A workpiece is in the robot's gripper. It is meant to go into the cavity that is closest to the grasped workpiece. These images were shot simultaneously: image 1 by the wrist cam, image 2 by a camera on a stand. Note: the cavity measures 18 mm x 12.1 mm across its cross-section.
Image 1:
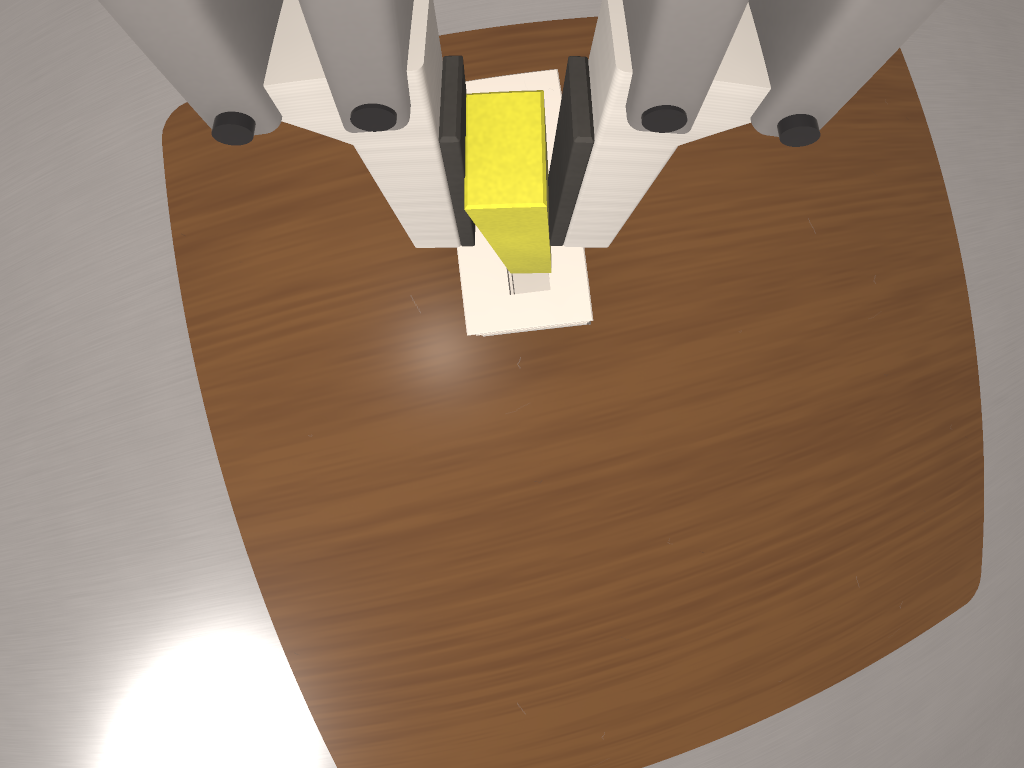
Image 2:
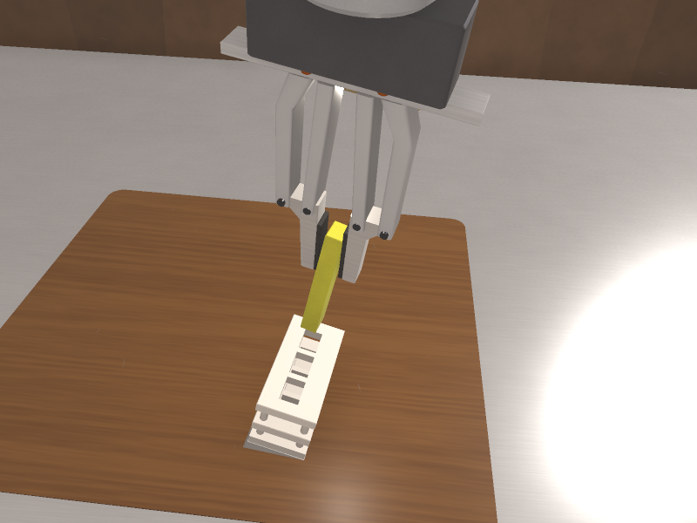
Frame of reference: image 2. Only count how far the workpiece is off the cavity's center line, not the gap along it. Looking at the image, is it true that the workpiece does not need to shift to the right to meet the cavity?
No
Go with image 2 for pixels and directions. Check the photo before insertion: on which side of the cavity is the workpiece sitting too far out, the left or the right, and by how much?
The left, 2.5 mm
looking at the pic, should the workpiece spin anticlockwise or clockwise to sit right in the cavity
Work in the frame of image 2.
anticlockwise
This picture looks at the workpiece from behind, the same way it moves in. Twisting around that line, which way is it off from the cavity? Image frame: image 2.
Clockwise.
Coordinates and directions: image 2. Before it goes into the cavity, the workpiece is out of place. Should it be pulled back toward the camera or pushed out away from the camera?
Pushed out
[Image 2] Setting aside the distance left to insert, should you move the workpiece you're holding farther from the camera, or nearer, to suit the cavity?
Farther
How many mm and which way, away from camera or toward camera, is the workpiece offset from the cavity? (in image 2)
2.3 mm toward the camera.
